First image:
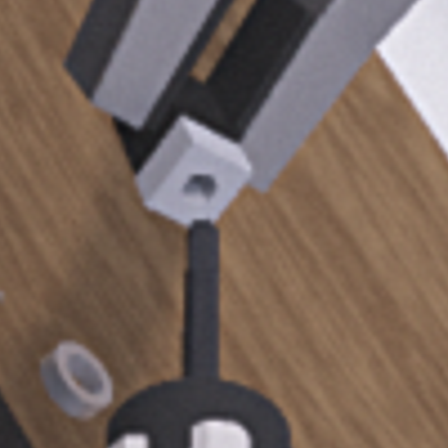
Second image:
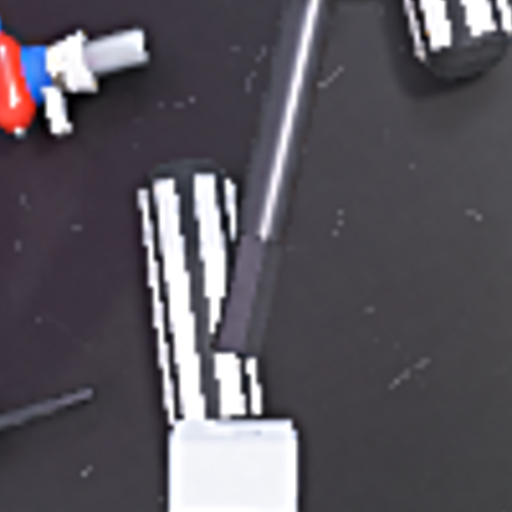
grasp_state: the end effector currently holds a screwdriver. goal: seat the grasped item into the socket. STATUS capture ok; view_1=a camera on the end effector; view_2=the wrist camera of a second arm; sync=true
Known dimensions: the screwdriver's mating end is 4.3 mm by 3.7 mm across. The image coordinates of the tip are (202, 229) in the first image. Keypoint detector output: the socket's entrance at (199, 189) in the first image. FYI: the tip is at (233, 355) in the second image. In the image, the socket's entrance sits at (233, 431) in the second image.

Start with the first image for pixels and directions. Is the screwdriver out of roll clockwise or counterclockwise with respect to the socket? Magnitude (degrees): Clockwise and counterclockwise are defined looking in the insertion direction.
Can't tell exactly from this view: probably between 4° counterclockwise and 36° counterclockwise. A closer look or another angle would help.
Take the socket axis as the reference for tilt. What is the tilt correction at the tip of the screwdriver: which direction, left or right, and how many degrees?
Left, 15°
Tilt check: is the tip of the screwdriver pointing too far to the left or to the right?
right
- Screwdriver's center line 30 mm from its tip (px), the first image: (199, 397)
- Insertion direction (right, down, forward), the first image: [-0.25, -0.70, 0.66]
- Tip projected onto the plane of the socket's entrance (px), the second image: (232, 427)
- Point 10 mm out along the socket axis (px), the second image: (235, 313)
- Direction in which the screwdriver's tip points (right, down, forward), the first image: [0.02, -0.75, 0.67]
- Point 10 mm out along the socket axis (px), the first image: (219, 234)
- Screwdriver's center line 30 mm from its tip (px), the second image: (308, 11)
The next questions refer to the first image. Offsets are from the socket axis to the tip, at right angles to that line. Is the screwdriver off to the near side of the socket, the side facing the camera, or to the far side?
far
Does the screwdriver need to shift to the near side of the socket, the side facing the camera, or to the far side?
near
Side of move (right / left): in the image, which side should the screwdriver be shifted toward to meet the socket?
Right
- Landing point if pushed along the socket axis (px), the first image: (190, 201)
